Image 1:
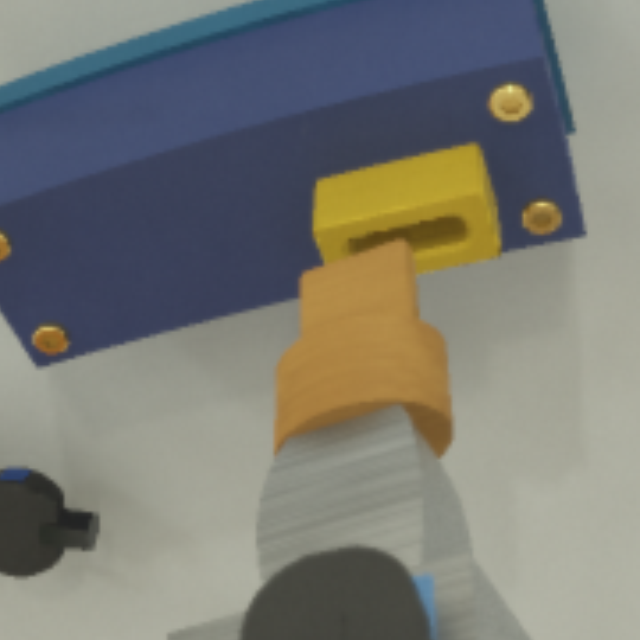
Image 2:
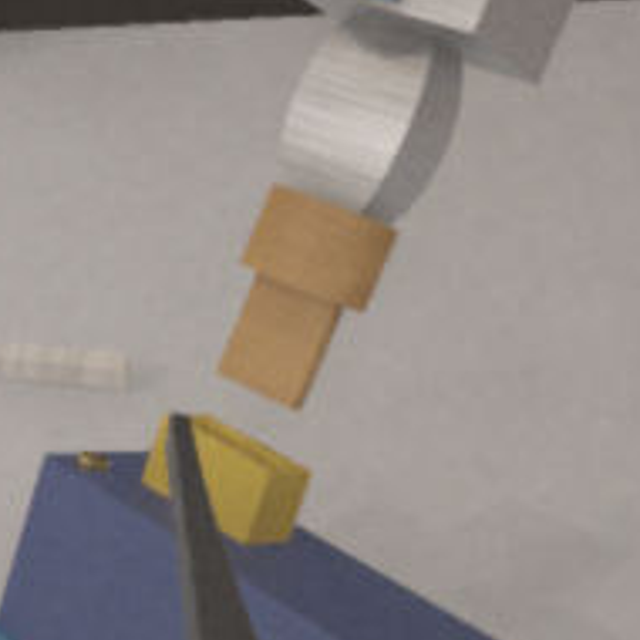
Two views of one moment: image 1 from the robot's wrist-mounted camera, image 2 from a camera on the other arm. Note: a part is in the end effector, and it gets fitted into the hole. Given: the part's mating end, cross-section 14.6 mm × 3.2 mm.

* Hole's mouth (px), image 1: (407, 243)
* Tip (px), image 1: (356, 263)
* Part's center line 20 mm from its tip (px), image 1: (361, 384)
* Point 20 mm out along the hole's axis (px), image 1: (409, 339)
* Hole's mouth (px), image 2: (236, 441)
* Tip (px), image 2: (257, 391)
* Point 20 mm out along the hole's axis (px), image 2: (277, 320)
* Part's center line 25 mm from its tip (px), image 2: (323, 233)
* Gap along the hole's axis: 10.3 mm
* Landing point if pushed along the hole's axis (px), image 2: (236, 455)
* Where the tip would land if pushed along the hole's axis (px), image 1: (358, 216)

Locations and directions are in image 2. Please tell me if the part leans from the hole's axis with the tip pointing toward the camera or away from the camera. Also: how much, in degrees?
Toward, 6.2°

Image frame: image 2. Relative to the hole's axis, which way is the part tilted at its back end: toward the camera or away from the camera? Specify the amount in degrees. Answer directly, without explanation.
Away, 6.2°

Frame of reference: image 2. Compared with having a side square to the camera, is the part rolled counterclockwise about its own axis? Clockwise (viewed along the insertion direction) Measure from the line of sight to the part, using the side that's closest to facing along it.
No

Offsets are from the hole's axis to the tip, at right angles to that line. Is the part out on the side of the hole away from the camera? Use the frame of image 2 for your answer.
No

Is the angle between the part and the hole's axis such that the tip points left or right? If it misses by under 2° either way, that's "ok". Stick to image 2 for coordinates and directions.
Left

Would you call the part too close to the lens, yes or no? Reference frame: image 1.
Yes

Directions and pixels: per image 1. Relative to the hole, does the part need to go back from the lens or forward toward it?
Back from the lens, 4.3 mm.
